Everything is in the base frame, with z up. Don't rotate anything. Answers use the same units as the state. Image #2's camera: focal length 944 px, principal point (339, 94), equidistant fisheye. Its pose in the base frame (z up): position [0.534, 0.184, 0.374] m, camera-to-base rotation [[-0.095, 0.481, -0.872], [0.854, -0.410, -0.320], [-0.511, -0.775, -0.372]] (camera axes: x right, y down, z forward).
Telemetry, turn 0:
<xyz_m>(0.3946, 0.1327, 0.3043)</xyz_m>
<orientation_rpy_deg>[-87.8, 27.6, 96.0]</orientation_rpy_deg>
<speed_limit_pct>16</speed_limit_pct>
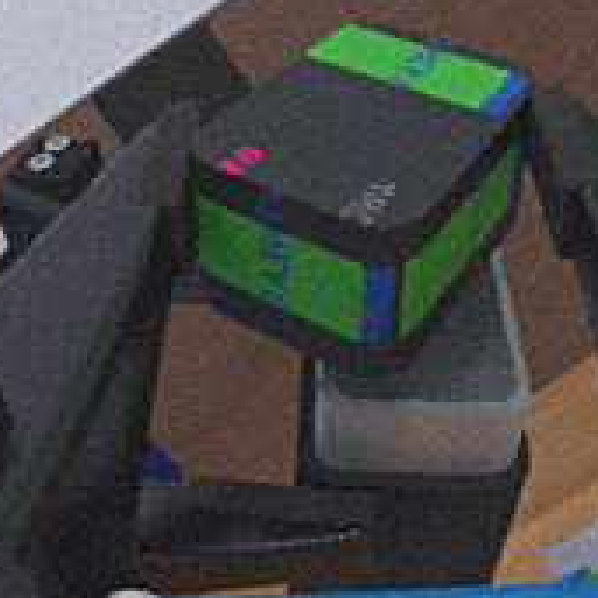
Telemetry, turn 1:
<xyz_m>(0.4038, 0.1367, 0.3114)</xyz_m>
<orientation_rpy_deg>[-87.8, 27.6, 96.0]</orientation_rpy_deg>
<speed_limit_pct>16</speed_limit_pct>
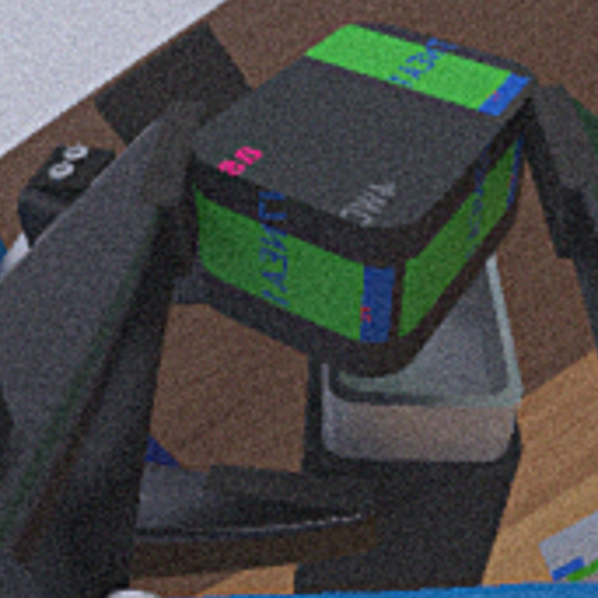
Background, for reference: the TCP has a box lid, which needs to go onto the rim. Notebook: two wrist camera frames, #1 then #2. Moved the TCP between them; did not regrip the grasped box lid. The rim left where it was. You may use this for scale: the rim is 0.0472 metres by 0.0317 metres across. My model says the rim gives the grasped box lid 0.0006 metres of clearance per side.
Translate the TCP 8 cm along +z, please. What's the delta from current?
(0.0000, 0.0000, 0.0800)
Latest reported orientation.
[-87.8, 27.6, 96.0]
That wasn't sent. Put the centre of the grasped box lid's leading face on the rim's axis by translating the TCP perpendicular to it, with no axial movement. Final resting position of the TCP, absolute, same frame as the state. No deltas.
(0.4028, 0.1448, 0.3058)
